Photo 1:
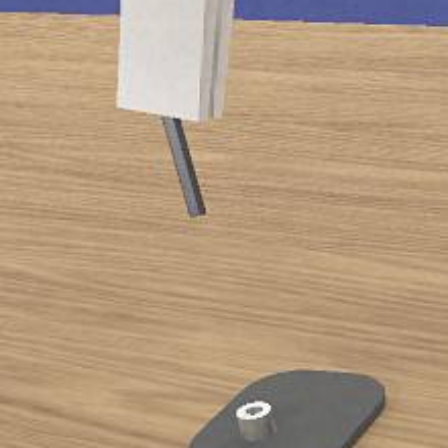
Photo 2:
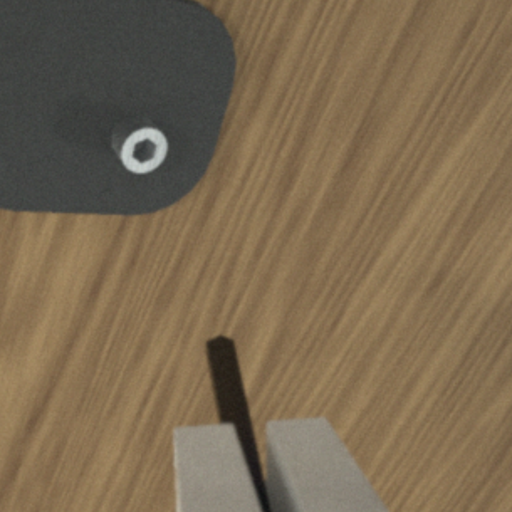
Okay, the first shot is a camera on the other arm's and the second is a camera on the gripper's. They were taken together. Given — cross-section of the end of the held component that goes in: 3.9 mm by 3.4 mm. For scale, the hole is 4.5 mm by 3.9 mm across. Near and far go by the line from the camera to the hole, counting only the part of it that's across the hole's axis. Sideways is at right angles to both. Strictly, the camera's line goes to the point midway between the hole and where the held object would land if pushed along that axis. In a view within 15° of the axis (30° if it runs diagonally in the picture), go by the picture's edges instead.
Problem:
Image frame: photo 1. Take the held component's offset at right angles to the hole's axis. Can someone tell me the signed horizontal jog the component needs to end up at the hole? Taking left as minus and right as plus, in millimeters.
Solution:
+2 mm

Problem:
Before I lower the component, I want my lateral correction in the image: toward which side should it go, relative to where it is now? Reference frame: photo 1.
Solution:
The right.

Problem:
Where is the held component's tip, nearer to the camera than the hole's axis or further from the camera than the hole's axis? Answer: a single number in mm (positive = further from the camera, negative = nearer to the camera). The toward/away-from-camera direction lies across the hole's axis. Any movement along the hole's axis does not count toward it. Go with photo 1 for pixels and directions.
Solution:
7

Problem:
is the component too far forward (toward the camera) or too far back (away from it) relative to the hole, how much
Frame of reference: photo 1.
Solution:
too far back, 7 mm

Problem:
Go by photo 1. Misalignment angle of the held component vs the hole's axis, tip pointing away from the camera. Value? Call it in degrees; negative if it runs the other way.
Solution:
-15.7
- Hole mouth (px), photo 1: [253, 410]
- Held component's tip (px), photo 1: [198, 215]
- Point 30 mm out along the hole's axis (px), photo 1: [225, 289]
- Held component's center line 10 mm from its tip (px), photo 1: [185, 168]
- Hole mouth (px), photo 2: [144, 150]
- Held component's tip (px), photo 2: [219, 344]
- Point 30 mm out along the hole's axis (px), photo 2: [216, 244]
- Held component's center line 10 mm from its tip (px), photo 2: [231, 407]
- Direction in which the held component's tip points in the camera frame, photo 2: [-0.03, -0.72, 0.70]
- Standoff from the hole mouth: 45 mm
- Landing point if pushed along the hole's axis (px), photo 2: [111, 182]
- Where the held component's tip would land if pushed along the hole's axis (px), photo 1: [241, 399]

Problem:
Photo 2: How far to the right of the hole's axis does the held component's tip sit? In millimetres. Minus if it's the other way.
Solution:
-7
